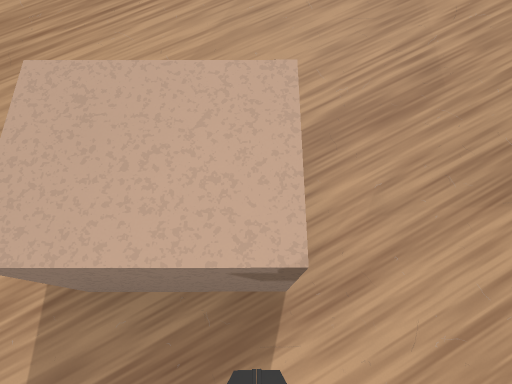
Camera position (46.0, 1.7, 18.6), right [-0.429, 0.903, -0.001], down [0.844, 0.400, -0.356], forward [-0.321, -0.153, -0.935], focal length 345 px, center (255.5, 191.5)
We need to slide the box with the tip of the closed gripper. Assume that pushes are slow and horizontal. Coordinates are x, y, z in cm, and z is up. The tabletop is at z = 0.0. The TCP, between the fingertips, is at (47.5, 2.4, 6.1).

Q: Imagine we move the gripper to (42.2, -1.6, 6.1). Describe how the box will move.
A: It slides, and turns counterclockwise by about 20° (seen from above).

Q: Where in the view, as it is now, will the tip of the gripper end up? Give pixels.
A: (222, 188)

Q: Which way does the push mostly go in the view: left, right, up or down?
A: up

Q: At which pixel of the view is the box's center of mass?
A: (176, 194)
